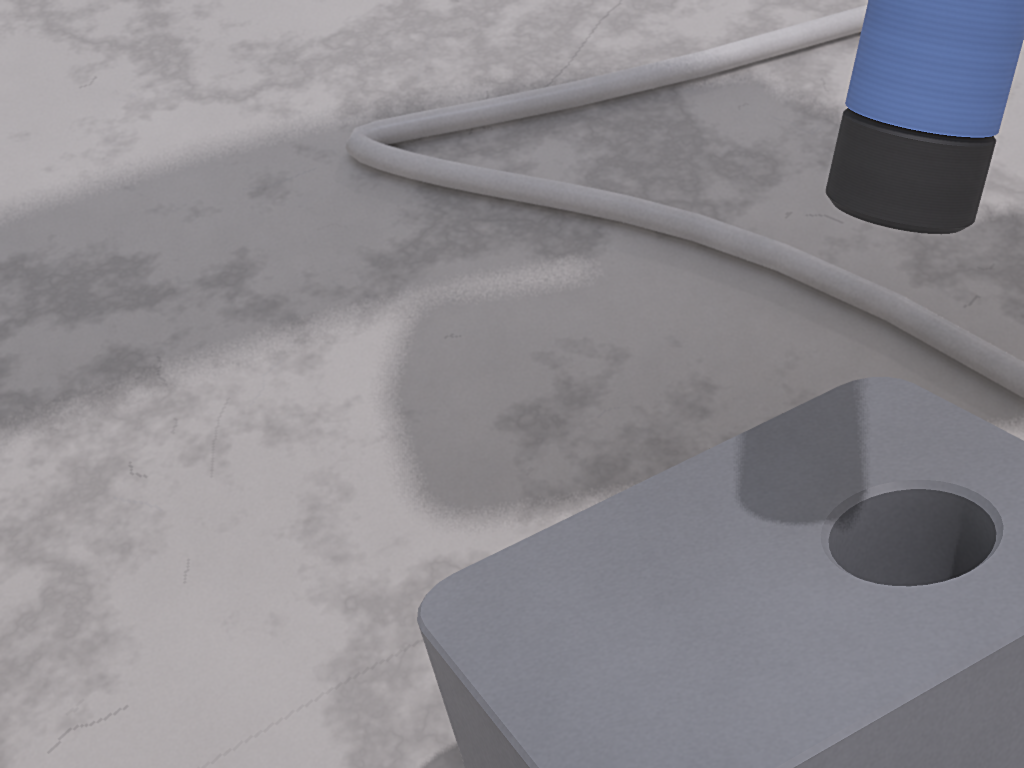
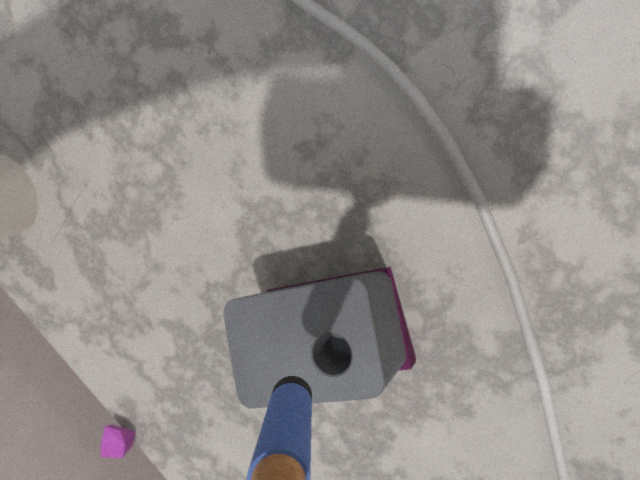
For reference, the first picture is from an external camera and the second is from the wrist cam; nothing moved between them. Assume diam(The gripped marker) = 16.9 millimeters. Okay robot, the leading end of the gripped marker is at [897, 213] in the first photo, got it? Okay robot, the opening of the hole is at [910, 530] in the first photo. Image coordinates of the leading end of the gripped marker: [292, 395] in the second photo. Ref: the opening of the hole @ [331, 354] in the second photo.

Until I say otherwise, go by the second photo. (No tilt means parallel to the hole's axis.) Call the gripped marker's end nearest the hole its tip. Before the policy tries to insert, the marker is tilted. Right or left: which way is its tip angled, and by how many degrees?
Left, 21 degrees
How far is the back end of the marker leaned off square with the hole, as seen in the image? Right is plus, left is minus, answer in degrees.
21°
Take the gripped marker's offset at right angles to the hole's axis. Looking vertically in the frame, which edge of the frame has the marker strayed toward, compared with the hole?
The bottom edge
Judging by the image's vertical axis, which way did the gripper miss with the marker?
Down
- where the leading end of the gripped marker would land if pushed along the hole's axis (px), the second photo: [331, 366]
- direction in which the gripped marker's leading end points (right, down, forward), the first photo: [-0.14, 0.91, 0.38]
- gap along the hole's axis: 48.8 mm
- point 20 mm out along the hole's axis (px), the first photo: [895, 403]
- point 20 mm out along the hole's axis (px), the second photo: [317, 363]
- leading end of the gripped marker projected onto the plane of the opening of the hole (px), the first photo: [934, 554]
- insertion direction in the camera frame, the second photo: [0.36, 0.01, 0.93]
